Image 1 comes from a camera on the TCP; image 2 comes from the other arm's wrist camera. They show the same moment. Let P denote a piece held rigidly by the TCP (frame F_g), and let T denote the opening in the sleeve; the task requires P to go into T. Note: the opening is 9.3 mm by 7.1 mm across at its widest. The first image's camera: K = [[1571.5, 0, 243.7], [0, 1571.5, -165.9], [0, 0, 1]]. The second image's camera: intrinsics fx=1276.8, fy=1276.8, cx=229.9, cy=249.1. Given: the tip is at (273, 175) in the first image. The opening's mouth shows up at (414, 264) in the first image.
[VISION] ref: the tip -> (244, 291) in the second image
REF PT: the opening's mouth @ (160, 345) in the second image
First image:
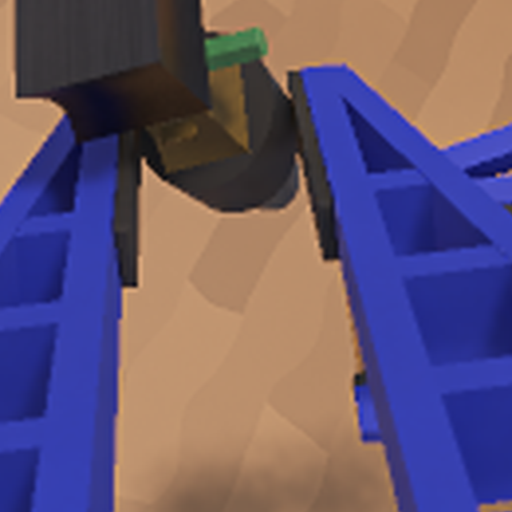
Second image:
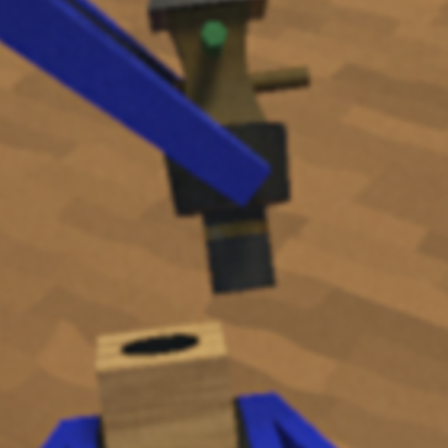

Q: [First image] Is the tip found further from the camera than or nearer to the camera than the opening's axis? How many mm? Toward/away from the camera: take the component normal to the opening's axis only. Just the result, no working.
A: 8.6 mm further

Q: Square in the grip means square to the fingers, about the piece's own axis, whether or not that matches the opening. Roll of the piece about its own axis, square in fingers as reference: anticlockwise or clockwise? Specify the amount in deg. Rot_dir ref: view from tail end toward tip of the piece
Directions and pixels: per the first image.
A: 1° clockwise

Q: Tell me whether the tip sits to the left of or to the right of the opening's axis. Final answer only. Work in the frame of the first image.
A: left

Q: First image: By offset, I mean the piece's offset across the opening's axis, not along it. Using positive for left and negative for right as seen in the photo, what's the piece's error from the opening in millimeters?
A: +14.9 mm

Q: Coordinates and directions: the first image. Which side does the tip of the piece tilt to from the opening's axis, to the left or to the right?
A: right

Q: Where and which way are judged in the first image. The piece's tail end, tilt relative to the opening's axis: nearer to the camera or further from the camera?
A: nearer
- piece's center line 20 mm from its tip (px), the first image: (202, 109)
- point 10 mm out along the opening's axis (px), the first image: (419, 229)
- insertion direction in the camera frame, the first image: [0.04, 0.56, 0.83]
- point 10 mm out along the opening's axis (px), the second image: (149, 261)
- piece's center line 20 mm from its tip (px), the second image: (223, 133)
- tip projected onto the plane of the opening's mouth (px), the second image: (245, 299)
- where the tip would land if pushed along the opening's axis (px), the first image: (273, 178)
